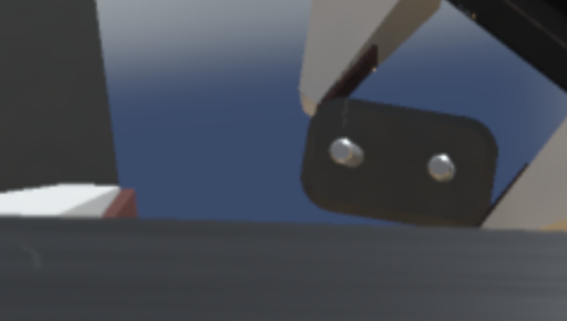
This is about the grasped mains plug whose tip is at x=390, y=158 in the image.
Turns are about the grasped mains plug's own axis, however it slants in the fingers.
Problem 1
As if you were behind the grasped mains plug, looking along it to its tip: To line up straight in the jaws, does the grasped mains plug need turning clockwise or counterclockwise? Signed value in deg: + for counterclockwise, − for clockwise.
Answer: 29

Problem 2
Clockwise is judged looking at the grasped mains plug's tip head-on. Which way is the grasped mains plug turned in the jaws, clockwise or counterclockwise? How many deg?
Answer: Counterclockwise, 29 degrees
